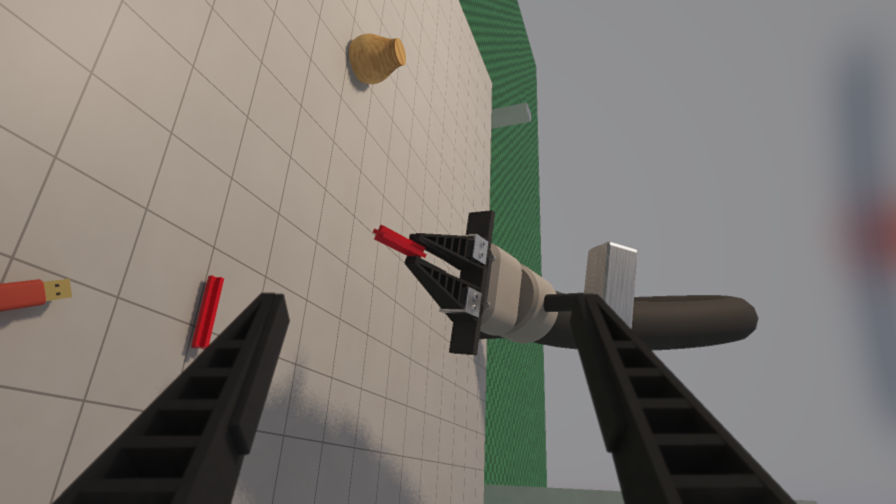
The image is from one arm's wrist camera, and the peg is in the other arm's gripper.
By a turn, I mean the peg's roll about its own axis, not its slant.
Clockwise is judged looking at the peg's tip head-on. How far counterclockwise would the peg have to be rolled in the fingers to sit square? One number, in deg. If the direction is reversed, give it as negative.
18.7
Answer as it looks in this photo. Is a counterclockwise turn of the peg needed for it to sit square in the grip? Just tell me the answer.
Yes
